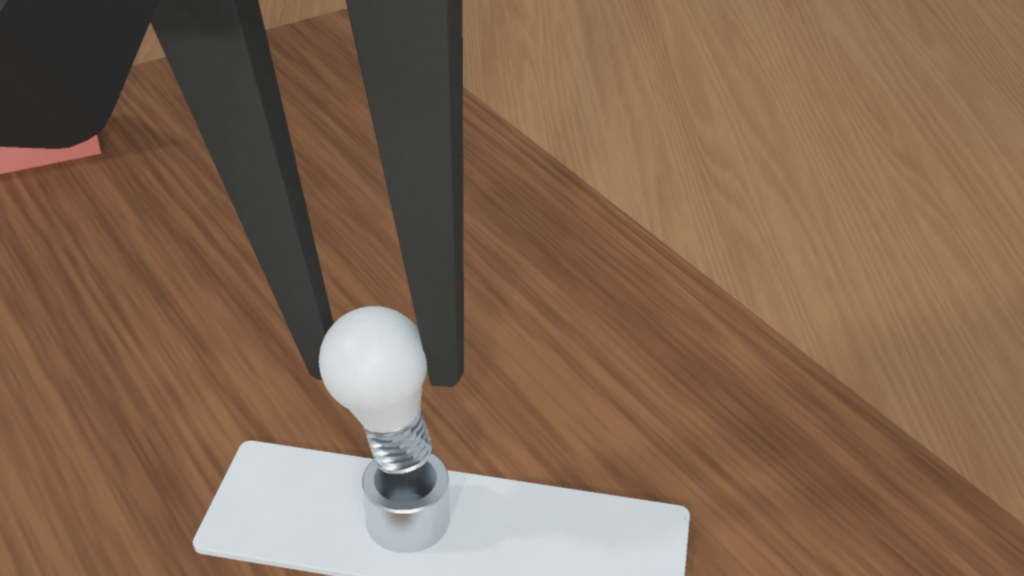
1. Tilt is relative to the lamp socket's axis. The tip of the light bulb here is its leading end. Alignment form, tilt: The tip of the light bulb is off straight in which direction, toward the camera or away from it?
The tip is off straight by 4° toward the camera.
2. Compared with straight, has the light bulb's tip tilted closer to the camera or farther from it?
Closer to the camera.
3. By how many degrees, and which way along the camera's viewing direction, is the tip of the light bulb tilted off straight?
4° toward the camera
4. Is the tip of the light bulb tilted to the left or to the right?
The tip is tilted to the right.
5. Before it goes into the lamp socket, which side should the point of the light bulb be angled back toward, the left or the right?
It should be angled back toward the left.
